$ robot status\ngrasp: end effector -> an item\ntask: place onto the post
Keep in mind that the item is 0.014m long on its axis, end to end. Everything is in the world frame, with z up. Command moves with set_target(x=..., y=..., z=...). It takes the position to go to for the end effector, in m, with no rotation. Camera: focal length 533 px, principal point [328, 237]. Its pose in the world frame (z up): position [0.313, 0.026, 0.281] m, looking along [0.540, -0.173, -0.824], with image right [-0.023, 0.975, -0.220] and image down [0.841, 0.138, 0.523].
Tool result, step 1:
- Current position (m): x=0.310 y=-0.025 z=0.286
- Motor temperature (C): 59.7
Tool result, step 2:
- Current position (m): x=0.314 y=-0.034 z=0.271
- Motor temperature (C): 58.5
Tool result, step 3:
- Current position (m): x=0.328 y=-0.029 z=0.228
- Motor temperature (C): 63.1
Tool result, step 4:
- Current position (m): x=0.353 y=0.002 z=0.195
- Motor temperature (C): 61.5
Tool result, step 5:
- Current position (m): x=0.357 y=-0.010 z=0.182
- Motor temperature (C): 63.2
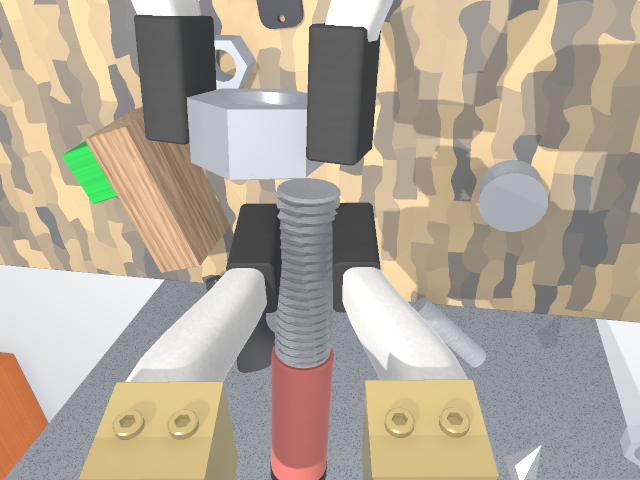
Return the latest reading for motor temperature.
63.2 C
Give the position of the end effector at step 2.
x=0.314 y=-0.034 z=0.271
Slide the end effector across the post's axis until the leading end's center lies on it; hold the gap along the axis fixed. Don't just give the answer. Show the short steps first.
Now at x=0.357 y=-0.010 z=0.182
Move by x=0.001 y=0.008 z=-0.012
x: 0.357 + 0.001 = 0.358
y: -0.010 + 0.008 = -0.002
z: 0.182 - 0.012 = 0.170
Answer: set_target(x=0.358, y=-0.002, z=0.170)
